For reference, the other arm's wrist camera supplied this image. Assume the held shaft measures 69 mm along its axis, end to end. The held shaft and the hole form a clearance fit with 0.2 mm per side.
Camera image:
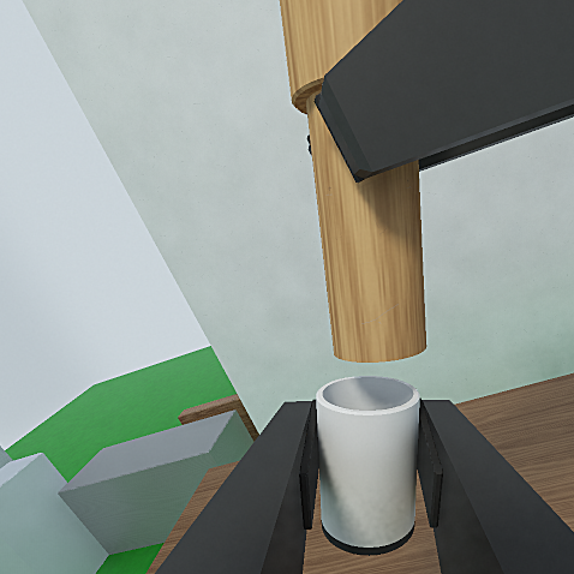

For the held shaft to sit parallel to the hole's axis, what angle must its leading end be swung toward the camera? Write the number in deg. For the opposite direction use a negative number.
-1
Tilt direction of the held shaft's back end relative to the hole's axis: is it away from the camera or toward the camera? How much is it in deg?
away, 1°
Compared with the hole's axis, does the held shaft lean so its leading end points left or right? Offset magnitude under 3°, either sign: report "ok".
right
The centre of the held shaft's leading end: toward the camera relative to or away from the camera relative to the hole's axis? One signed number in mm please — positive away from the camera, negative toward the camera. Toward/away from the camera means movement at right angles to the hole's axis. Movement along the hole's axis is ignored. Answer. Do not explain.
-0.6
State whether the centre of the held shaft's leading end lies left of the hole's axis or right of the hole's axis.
right
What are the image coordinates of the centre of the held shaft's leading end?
(379, 348)
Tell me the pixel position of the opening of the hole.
(367, 392)
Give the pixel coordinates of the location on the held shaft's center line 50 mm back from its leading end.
(359, 87)
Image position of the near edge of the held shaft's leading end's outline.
(380, 362)
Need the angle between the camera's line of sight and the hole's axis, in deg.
69°
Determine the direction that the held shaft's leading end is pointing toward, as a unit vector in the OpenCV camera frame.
[0.09, 0.95, 0.29]
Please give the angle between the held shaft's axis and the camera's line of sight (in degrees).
75°
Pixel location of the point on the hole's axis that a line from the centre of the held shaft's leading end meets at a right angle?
(367, 348)
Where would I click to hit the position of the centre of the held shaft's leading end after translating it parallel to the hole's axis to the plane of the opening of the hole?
(379, 393)
